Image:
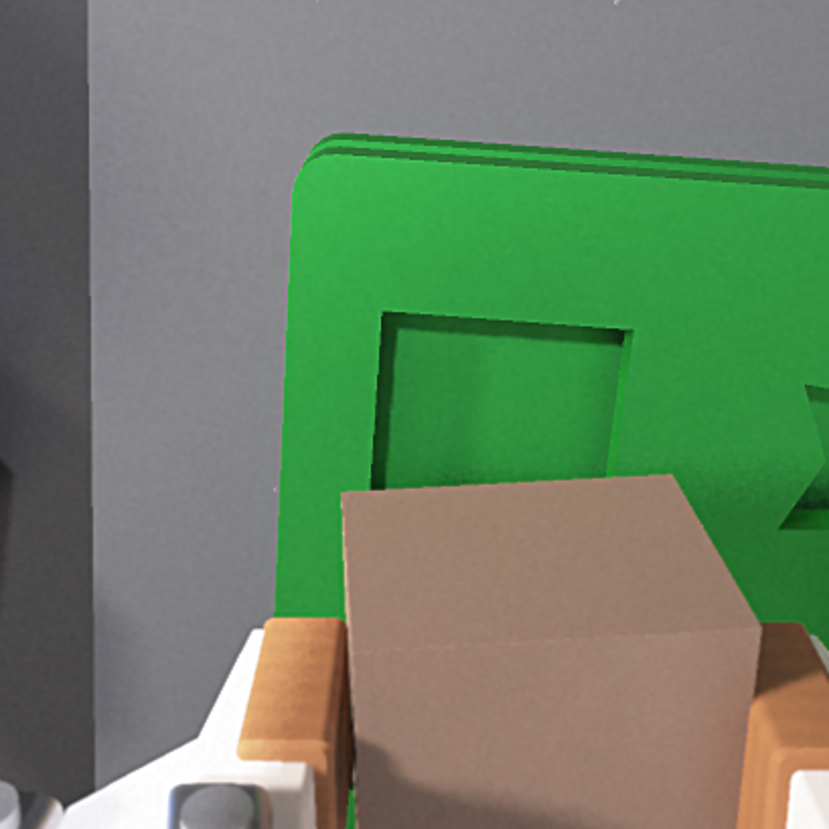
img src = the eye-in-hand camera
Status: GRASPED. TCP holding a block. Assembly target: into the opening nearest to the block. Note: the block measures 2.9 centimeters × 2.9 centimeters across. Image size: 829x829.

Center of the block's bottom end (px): [504, 620]
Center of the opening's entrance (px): [495, 435]
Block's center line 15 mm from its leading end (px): [537, 742]
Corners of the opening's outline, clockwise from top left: [381, 310], [634, 329], [603, 553], [366, 533]
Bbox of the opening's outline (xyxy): [366, 310, 634, 553]
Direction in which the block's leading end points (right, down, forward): [-0.06, -0.36, 0.93]
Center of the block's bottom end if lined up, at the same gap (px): [516, 606]
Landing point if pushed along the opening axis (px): [486, 446]
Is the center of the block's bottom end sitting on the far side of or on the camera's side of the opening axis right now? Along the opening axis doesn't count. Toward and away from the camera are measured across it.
Far side
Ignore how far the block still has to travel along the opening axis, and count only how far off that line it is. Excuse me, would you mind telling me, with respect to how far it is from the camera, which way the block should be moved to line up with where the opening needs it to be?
Nearer the camera
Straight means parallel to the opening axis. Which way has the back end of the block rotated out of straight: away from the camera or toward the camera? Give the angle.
Away from the camera, 5°
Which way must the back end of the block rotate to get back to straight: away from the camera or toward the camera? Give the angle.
Toward the camera, 5°
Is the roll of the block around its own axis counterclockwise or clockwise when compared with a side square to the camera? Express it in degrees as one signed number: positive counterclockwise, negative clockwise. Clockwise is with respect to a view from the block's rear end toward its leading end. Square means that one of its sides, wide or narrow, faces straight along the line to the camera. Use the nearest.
-13
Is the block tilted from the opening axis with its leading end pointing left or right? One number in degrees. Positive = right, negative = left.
-6
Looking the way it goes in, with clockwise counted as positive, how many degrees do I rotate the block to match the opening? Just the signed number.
+5
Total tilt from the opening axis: 8 degrees
